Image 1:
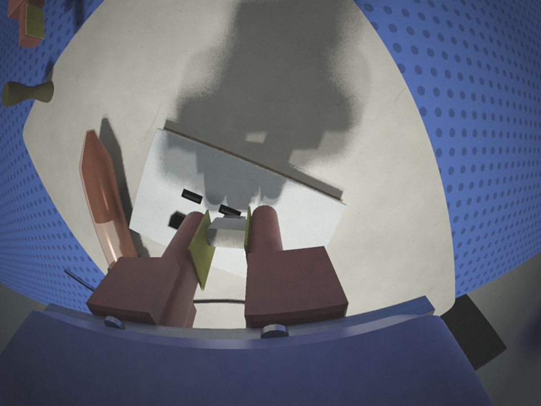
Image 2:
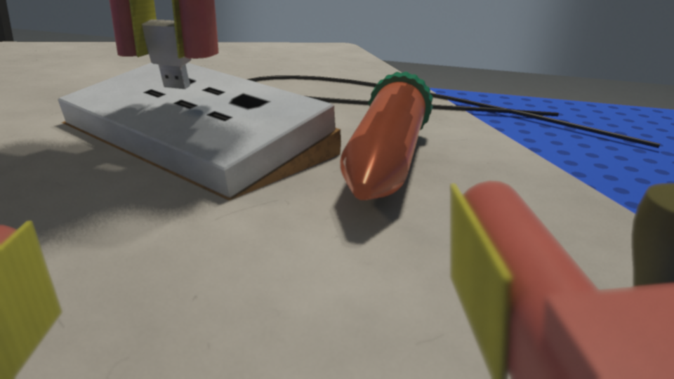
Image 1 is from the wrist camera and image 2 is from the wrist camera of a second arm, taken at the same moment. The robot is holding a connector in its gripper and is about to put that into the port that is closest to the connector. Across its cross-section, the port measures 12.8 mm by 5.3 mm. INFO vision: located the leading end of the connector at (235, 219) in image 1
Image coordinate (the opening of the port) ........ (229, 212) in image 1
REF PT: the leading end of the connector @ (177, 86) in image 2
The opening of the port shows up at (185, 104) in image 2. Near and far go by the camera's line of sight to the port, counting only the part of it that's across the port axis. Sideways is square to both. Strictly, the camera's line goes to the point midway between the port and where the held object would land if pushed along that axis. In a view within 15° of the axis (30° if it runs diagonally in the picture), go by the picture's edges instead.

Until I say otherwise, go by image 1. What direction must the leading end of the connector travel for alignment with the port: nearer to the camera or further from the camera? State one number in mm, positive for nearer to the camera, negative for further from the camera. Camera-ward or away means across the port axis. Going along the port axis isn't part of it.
0
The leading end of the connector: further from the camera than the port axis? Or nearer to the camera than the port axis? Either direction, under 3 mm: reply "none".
none
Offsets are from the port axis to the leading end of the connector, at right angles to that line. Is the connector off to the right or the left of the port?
It's off to the right.
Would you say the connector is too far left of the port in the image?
No
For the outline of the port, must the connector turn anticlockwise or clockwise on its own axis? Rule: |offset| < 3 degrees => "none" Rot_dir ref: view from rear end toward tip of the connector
Clockwise
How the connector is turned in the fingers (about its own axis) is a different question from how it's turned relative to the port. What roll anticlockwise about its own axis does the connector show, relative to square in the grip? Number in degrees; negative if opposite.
-9
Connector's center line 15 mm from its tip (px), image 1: (231, 227)
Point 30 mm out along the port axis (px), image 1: (220, 227)
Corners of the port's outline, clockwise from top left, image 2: (172, 103), (181, 99), (198, 105), (189, 109)
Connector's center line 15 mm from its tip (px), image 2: (170, 55)
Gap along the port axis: 7 mm
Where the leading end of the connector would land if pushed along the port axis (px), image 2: (180, 101)
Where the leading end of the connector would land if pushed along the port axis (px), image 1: (236, 216)
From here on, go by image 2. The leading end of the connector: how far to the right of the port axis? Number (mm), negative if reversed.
-2
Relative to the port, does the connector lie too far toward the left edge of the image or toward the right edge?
It lies too far toward the left edge.
